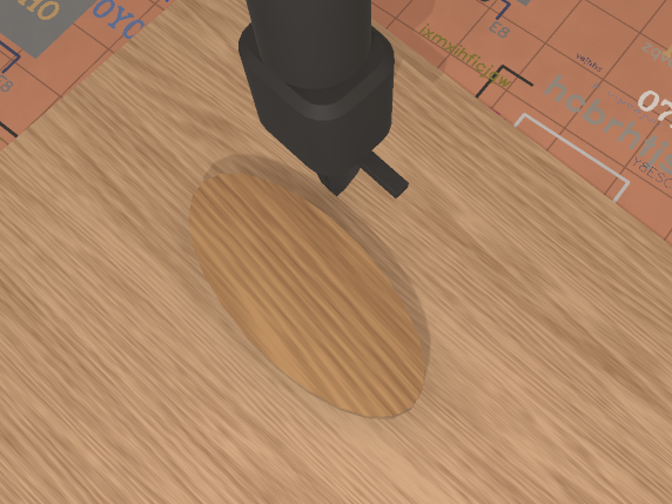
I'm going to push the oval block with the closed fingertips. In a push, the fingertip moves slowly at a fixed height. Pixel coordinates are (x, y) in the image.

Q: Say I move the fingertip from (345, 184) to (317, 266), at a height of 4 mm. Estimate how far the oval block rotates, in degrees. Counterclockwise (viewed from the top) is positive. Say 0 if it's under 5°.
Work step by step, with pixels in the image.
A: In the image, it goes mostly down.
The center of mass is at (304, 292).
The push's line passes through the center of mass.
Pushing down, through the center of mass, slides it with almost no turn.
Answer: 0
